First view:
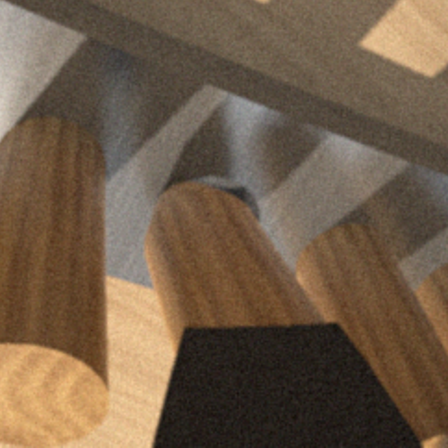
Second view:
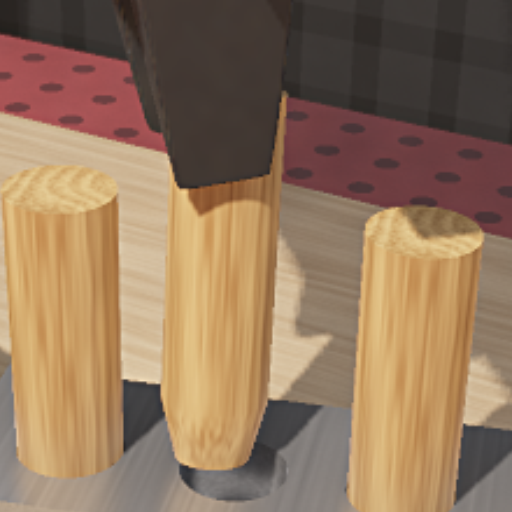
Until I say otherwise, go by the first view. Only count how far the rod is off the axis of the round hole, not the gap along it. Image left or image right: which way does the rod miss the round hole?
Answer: Image left
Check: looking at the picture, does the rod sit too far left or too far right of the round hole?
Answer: Too far left
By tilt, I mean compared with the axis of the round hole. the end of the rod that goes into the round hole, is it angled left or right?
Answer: left
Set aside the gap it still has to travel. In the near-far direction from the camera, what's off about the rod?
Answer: It's too near the camera.
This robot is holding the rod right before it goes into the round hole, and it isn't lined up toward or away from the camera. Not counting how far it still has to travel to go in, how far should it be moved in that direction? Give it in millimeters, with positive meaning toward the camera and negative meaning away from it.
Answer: -3.0 mm
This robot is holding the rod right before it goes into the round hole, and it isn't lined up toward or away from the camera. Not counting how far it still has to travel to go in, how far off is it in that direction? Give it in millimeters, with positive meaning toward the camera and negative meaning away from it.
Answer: +3.0 mm
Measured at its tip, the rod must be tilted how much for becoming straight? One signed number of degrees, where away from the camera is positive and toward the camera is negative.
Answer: -10.5°
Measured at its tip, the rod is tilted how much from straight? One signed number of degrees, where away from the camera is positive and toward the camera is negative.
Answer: +10.5°
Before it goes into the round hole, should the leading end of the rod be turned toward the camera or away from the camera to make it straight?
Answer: toward
